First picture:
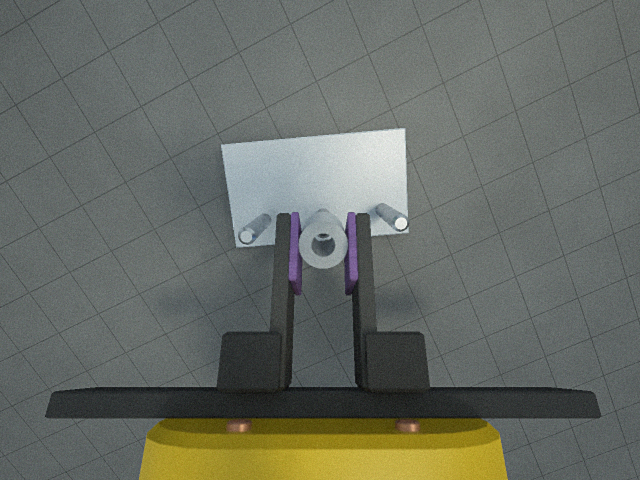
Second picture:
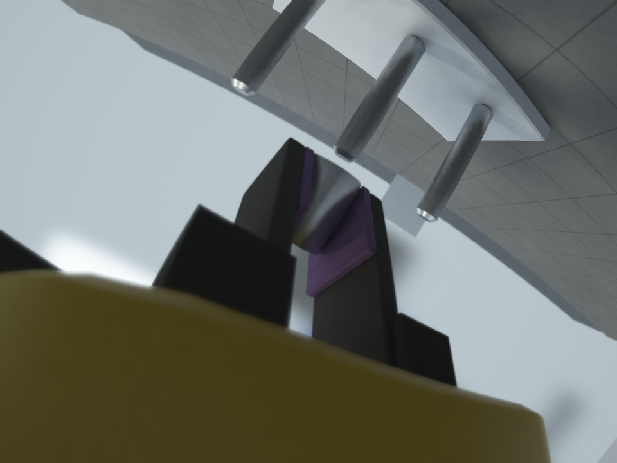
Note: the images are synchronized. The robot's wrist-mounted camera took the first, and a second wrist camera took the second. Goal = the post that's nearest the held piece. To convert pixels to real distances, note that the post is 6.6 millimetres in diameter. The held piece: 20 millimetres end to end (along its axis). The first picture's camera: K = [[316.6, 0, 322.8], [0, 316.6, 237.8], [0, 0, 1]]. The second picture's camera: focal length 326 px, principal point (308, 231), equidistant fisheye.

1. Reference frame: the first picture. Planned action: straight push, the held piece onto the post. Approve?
Yes. It's lined up and straight, so guide it straight on.

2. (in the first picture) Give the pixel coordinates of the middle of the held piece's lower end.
(323, 231)

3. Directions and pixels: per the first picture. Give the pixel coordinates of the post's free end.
(323, 230)

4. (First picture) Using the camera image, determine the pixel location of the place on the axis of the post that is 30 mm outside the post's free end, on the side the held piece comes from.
(323, 251)

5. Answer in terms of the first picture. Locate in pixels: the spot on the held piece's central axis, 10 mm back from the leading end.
(323, 238)

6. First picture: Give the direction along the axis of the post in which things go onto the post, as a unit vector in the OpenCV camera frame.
[0.00, -0.22, 0.98]

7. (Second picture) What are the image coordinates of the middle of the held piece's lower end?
(335, 168)

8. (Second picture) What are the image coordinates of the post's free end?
(342, 157)

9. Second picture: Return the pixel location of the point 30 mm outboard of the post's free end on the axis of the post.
(275, 264)

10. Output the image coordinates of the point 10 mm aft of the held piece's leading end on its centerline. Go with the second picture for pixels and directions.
(313, 204)

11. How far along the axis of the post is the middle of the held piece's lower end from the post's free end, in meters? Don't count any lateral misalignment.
0.0031 m

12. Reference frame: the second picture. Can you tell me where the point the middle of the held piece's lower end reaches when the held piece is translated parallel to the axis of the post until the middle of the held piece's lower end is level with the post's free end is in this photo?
(342, 157)

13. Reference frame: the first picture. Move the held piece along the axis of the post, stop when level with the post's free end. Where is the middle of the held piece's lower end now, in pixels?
(323, 230)
